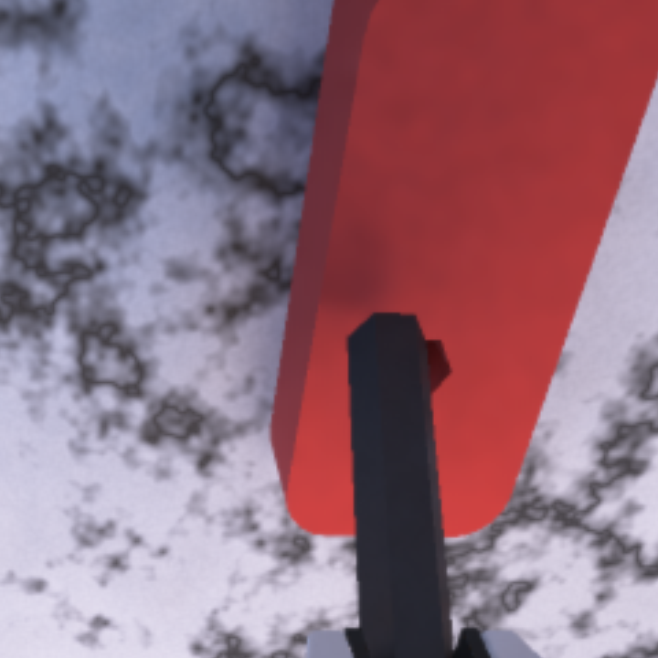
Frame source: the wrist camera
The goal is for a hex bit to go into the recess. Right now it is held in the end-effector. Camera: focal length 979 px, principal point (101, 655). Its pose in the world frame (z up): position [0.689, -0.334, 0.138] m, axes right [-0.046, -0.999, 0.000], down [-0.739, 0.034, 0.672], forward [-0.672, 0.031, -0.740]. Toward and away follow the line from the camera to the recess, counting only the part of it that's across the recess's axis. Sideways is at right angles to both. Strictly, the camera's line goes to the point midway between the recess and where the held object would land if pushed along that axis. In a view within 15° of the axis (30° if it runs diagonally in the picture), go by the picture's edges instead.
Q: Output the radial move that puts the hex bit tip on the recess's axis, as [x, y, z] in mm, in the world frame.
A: [-7.7, -5.7, 0.0]
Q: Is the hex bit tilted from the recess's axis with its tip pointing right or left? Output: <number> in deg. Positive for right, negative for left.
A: 15.5
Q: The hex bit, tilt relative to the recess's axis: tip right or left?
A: Right
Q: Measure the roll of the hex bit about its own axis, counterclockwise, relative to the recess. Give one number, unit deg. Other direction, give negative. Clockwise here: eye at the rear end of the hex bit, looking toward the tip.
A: 1.0
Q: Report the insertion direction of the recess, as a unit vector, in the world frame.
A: [0.00, 0.00, -1.00]
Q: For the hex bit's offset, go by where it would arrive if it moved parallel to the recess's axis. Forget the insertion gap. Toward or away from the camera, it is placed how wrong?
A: Too much toward the camera
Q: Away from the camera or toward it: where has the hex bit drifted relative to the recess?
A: Toward it
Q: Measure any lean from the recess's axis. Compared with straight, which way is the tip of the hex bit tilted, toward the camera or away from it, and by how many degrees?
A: Toward the camera, 14.6°
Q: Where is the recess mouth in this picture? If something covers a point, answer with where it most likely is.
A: (413, 371)
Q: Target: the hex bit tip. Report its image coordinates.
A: (386, 335)
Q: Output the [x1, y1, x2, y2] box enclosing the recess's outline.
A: [376, 339, 450, 402]
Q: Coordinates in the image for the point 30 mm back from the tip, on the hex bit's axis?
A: (403, 587)
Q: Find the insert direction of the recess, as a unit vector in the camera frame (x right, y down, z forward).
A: [0.00, -0.67, 0.74]
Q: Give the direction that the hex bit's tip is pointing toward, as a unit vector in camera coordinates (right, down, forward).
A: [0.08, -0.89, 0.45]
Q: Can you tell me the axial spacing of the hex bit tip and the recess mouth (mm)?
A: 7.3 mm
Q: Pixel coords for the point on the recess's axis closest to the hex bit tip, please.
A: (429, 402)
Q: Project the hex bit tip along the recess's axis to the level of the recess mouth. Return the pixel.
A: (371, 306)
